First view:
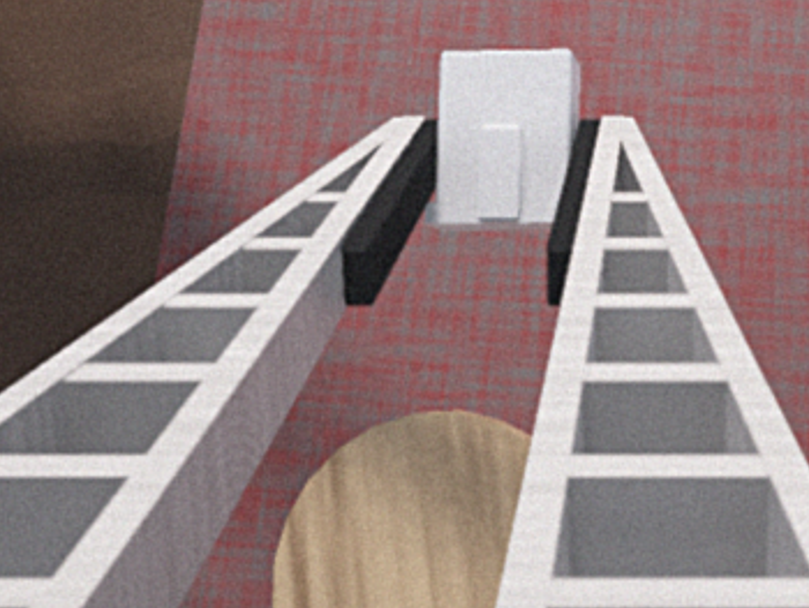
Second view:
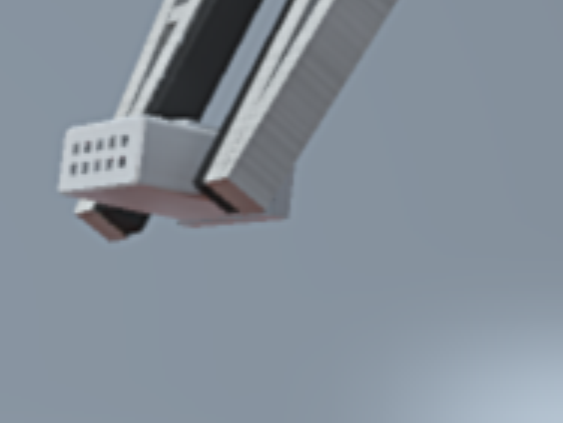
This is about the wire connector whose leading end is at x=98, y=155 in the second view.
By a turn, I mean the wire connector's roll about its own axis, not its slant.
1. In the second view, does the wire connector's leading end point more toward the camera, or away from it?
Toward
